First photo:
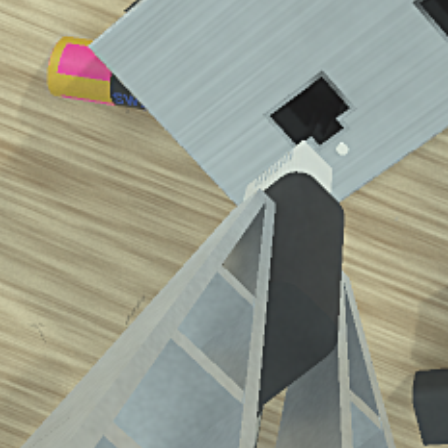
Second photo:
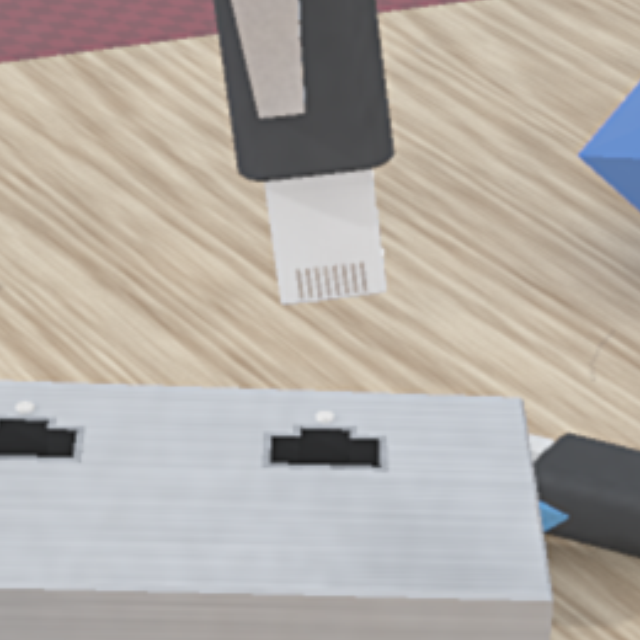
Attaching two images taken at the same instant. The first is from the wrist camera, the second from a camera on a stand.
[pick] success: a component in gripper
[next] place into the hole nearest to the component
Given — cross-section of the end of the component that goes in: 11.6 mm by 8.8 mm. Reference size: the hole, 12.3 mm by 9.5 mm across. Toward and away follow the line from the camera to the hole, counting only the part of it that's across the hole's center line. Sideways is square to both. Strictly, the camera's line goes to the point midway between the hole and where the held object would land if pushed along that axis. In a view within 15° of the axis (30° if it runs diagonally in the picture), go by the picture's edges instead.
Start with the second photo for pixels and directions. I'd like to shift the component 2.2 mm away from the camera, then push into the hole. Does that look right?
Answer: No. That move goes the wrong way. Tilt the component's tail end 9.6° right and 3.5° toward the camera, pivoting on its tip. Shift the component 2.2 mm toward the camera. Then guide it straight in.
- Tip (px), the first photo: x=290, y=177
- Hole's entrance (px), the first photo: x=309, y=111
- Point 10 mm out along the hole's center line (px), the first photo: x=295, y=138
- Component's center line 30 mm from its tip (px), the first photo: x=271, y=285
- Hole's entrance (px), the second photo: x=325, y=451
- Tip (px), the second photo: x=334, y=289
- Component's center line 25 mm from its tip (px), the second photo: x=305, y=73
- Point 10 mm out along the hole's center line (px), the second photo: x=329, y=371
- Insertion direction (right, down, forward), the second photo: [-0.09, 0.91, 0.41]
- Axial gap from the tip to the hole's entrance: 19.0 mm
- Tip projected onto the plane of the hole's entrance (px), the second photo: x=326, y=442
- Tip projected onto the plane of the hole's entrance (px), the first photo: x=317, y=121
